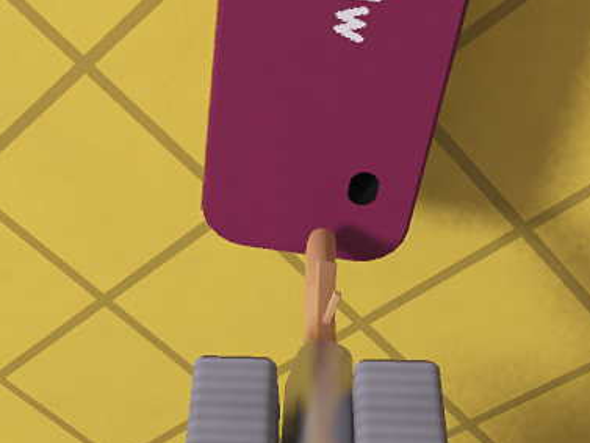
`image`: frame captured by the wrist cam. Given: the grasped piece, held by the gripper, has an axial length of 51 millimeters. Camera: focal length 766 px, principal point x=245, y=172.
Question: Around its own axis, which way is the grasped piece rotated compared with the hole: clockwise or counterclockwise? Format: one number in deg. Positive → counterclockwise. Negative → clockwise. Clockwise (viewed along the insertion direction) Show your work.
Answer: Across its leading end, its midline runs from x=308, y=238 to x=333, y=245
Matched to the hole, that would run from x=308, y=240 to x=333, y=243
So it's rolled about 8° clockwise
Final answer: -8
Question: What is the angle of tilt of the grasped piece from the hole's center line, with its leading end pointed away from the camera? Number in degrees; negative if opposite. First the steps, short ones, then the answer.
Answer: If it were straight, the grasped piece would be seen about 37° from end-on
It's seen about 37° from end-on
Its rear end leans 37 - 37 = 0°
Final answer: 0
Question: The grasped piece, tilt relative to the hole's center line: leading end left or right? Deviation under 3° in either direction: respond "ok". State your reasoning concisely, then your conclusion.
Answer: Leading end at x=320, y=242
30 mm back along its center line: x=317, y=413
If it were straight, that would be at x=317, y=413
The difference has a component of 0.0 px left
At about 9.51 px/mm, that's 0.0 / 9.51 = 0.0 mm
Its rear end leans asin(0.0 / 30) = 0° that way
Final answer: ok
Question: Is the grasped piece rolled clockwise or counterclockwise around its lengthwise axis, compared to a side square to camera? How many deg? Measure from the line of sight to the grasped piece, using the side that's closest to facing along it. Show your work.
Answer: Across its leading end, its midline runs from x=308, y=238 to x=333, y=245
Square to the camera, that would run from x=307, y=241 to x=334, y=242
So it's rolled about 15° clockwise
Final answer: 15° clockwise
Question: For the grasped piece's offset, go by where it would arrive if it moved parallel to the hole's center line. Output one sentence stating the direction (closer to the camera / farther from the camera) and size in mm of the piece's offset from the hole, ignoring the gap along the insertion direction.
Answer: The piece is 5.9 mm farther from the camera.
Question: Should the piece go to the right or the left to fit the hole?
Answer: It should go to the right.
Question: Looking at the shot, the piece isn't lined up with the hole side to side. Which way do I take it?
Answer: Right
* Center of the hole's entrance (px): x=363, y=188
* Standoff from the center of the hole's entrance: 4.3 mm
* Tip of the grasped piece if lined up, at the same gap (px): x=364, y=206
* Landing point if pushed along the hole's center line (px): x=321, y=223
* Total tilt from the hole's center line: 0°
